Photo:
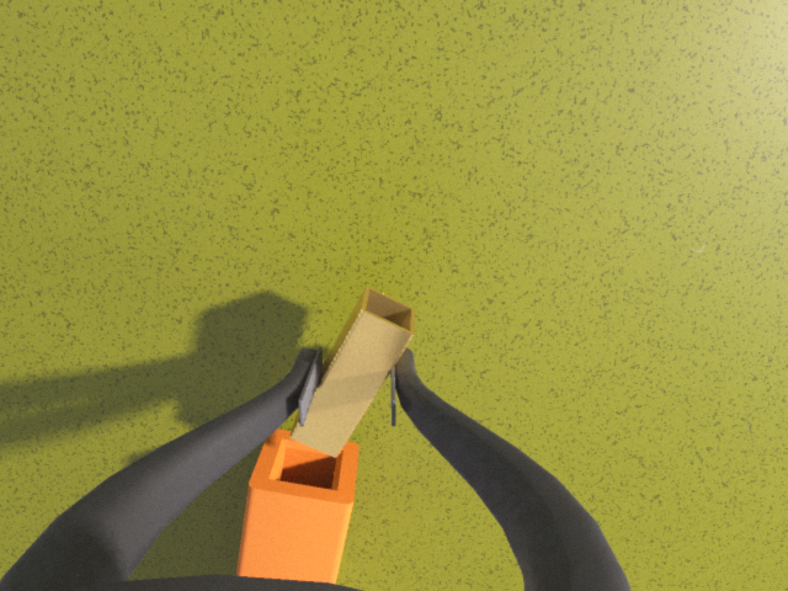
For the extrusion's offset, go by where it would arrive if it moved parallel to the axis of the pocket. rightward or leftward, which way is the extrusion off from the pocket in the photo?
rightward
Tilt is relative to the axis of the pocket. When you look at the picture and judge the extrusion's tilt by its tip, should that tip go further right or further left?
The tip should go further right.
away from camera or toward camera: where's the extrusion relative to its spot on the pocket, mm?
toward camera, 2 mm
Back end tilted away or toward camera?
toward
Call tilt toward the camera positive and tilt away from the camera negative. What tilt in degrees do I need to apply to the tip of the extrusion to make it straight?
+7.9°
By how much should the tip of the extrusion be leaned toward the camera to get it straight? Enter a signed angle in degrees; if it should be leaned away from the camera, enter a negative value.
7.9°
